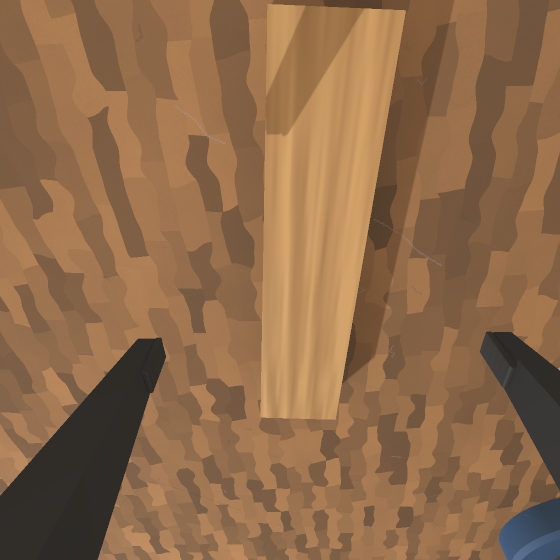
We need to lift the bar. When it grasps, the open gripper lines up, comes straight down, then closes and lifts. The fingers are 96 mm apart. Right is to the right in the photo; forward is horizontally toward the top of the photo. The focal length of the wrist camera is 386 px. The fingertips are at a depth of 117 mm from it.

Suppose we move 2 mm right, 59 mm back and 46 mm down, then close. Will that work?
Yes.

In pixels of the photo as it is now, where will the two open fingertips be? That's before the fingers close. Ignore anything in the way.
(212, 376) and (411, 373)

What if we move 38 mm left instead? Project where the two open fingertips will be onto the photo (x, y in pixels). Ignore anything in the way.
(38, 346) and (353, 340)

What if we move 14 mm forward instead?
(156, 310) and (495, 303)

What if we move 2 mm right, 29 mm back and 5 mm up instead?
(180, 421) and (470, 417)

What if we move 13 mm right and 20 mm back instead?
(213, 393) and (505, 388)

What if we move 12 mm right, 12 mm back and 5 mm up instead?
(203, 387) and (517, 382)

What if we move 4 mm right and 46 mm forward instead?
(148, 202) and (550, 192)
